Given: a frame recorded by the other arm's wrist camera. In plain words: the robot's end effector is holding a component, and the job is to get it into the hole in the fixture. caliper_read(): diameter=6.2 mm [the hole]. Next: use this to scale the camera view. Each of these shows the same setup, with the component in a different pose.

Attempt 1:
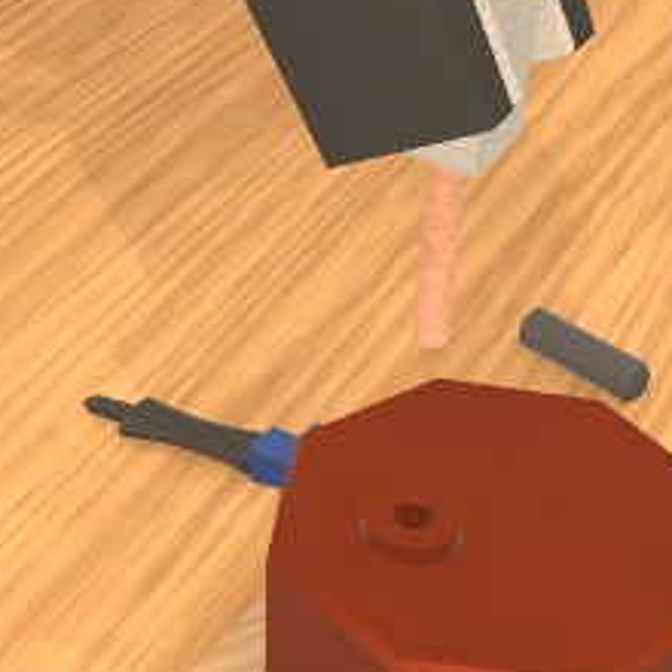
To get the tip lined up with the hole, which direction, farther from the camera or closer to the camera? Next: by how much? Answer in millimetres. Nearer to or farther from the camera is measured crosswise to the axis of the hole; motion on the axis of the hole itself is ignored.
0.0 mm
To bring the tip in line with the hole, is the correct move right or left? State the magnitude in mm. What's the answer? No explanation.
0.0 mm
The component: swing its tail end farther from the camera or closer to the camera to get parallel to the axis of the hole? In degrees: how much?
0.0 degrees
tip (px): x=430, y=341
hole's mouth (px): x=413, y=513
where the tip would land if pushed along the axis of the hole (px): x=413, y=513

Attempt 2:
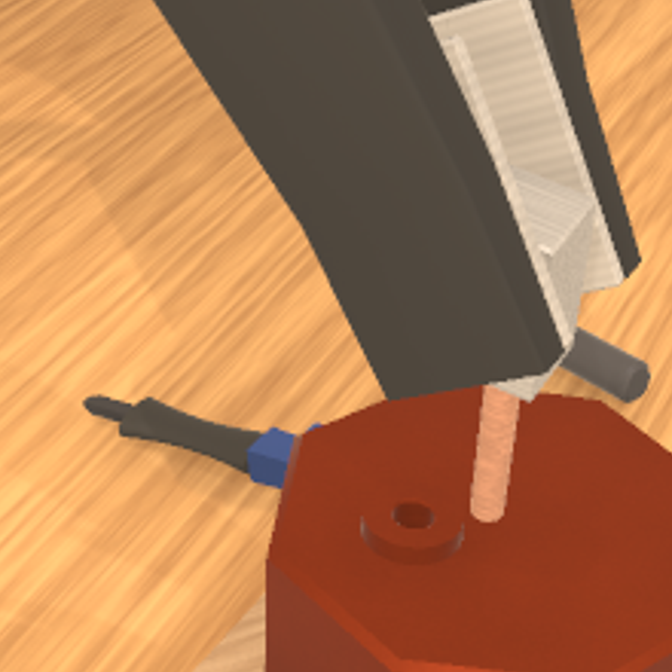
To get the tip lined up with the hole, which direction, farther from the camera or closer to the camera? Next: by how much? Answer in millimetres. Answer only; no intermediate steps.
3.3 mm farther
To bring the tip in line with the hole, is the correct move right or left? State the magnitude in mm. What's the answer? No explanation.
10.6 mm left
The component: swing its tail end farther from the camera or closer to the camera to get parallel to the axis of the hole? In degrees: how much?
5.8 degrees farther
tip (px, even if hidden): x=486, y=511
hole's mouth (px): x=413, y=513
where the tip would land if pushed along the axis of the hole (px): x=483, y=537

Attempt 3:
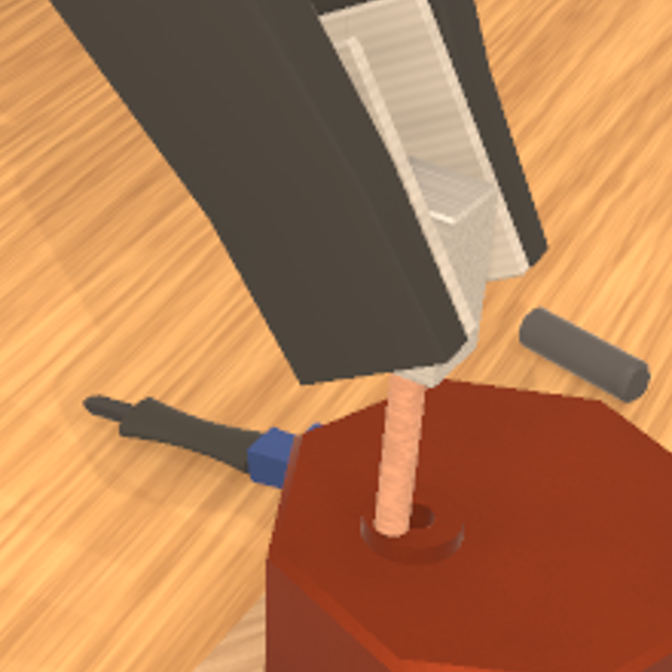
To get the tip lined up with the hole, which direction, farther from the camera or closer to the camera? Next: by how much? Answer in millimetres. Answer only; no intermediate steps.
4.5 mm farther
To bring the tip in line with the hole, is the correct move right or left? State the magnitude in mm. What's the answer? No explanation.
3.1 mm right
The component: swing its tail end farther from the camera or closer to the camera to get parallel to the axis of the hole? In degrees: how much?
4.7 degrees closer
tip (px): x=391, y=528
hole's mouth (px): x=413, y=513
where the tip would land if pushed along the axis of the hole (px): x=390, y=531

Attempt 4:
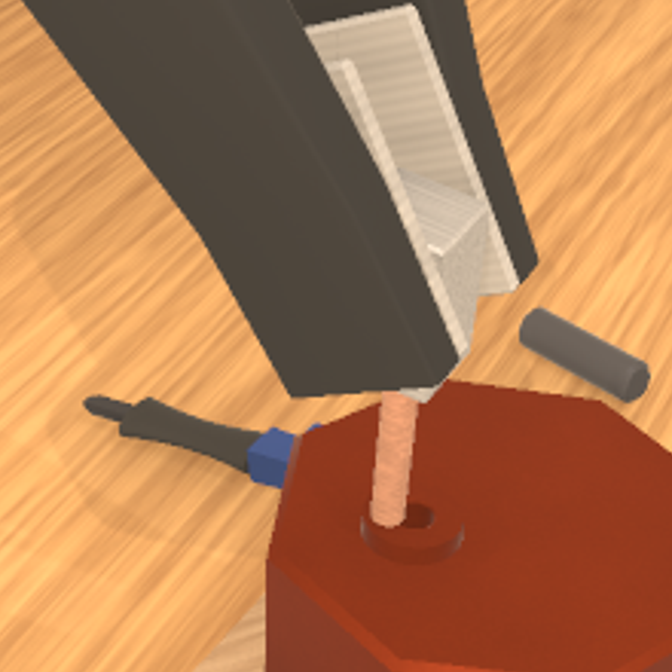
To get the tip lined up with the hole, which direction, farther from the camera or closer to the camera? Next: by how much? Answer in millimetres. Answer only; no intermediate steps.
1.7 mm farther
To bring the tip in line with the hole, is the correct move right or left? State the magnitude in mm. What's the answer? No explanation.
3.8 mm right
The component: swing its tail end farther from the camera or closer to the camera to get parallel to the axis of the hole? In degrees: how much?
3.7 degrees farther
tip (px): x=387, y=517
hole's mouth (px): x=413, y=513
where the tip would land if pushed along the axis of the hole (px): x=387, y=518

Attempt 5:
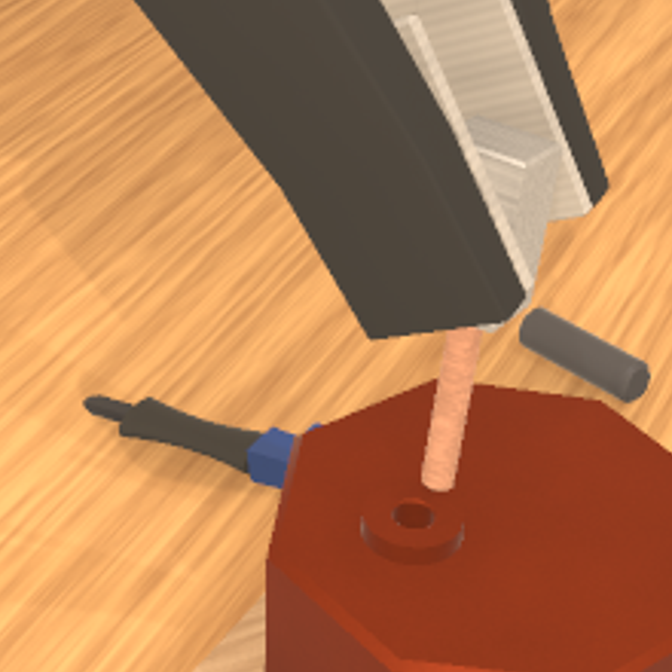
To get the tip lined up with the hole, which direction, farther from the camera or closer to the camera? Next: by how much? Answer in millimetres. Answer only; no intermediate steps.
6.8 mm closer
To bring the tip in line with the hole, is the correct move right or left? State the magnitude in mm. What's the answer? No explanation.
3.0 mm left
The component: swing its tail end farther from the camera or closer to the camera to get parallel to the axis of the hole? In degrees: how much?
10.2 degrees closer
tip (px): x=436, y=484
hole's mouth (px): x=413, y=513
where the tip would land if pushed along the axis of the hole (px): x=436, y=487

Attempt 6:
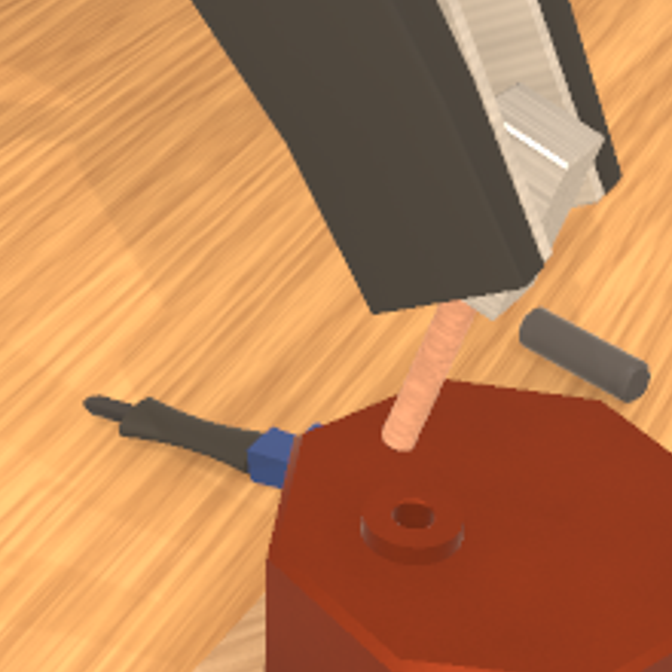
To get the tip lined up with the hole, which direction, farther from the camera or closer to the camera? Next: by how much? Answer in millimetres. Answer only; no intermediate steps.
1.8 mm closer
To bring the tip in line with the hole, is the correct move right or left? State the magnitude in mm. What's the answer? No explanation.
3.4 mm right
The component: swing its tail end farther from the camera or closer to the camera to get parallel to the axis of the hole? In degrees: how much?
0.8 degrees closer
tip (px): x=396, y=441
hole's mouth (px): x=413, y=513
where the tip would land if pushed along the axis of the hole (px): x=391, y=503

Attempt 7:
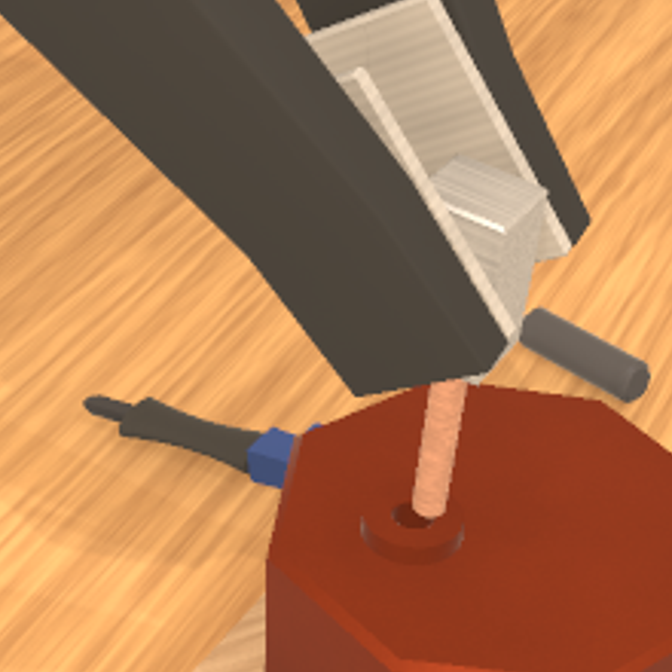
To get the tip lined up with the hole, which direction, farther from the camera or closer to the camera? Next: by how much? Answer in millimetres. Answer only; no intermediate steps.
1.2 mm closer
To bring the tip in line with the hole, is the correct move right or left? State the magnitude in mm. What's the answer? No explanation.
2.1 mm left
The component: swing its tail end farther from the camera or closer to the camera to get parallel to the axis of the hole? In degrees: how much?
0.1 degrees farther
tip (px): x=428, y=508
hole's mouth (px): x=413, y=513
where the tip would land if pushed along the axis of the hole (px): x=428, y=510

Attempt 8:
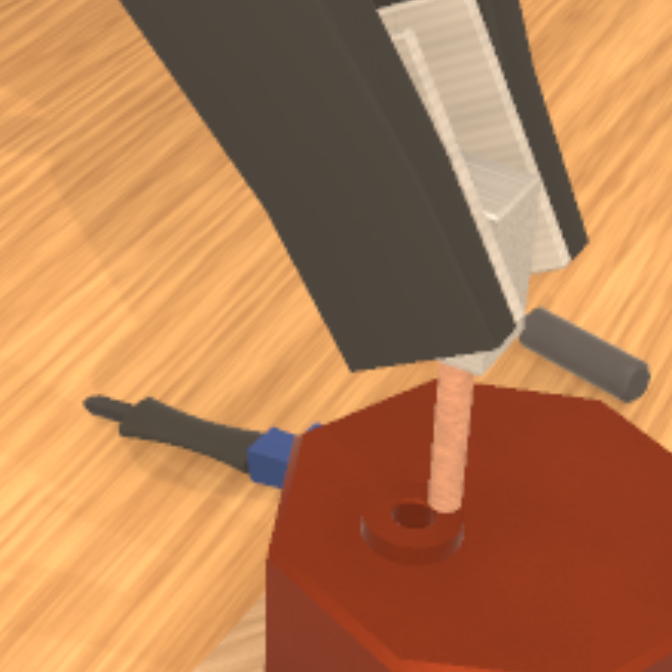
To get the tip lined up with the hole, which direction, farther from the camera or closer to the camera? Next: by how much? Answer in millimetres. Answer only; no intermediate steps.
2.8 mm closer
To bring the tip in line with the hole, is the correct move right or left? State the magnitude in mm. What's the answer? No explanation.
4.4 mm left
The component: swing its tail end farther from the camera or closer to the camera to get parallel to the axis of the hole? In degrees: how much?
0.5 degrees closer
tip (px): x=444, y=504
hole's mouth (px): x=413, y=513
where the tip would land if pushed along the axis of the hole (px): x=444, y=505
